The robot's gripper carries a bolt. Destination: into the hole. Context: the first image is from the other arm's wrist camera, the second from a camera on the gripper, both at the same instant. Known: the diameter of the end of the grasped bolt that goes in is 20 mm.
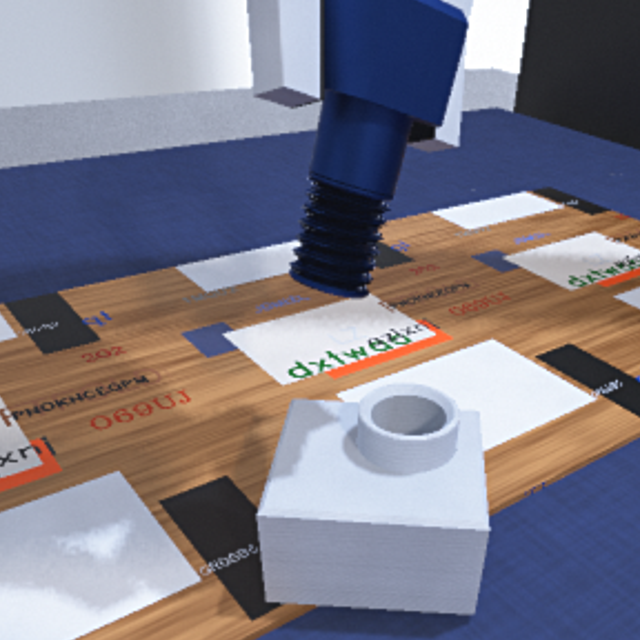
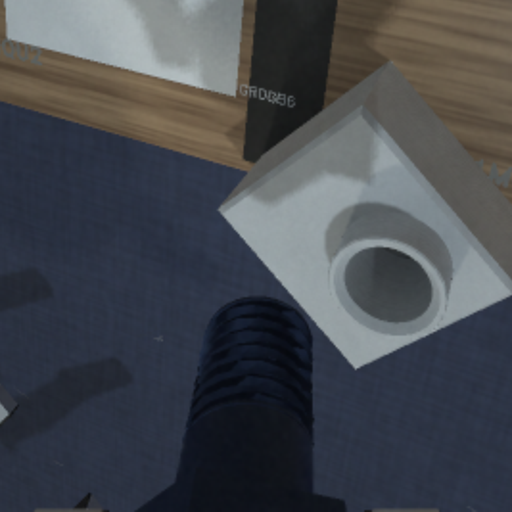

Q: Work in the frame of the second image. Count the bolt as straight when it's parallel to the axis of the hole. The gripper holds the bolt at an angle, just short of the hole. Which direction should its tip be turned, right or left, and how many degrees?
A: Right, 18 degrees
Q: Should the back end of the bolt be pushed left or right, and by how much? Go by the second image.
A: Left, 18°
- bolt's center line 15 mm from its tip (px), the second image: [251, 407]
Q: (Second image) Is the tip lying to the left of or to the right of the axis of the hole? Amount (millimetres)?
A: 19.8 mm left
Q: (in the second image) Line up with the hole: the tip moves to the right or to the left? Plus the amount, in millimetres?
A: 19.8 mm right
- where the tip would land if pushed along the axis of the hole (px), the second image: [316, 229]
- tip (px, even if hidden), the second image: [258, 337]
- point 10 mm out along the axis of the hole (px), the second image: [376, 320]
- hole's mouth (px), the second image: [385, 290]
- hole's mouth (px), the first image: [409, 409]
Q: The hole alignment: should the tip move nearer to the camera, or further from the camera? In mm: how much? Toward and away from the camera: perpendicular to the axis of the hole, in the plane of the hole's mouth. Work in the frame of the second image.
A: 7.4 mm further
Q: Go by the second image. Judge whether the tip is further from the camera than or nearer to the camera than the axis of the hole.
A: nearer
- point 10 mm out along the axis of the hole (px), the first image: [411, 376]
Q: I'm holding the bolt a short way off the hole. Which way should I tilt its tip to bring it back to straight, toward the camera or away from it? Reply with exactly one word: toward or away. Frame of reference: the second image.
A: toward
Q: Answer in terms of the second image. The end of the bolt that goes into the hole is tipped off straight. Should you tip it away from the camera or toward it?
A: toward
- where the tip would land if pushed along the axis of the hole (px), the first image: [330, 411]
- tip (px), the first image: [328, 285]
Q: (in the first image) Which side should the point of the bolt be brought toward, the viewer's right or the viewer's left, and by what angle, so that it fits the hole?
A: The viewer's right, 13°
